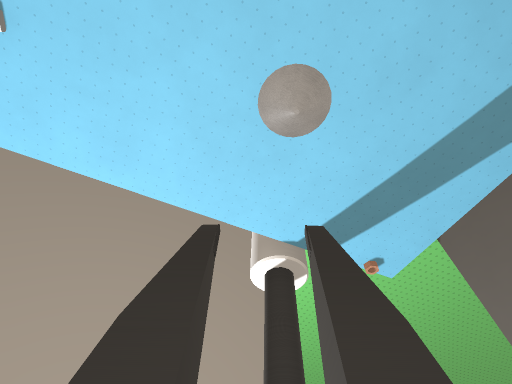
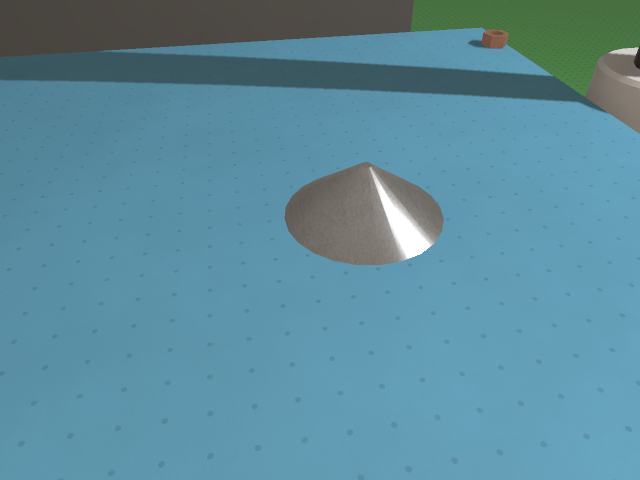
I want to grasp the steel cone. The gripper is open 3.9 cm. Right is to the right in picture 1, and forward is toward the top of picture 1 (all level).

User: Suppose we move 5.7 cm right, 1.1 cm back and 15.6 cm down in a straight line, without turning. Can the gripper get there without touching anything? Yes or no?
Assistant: Yes
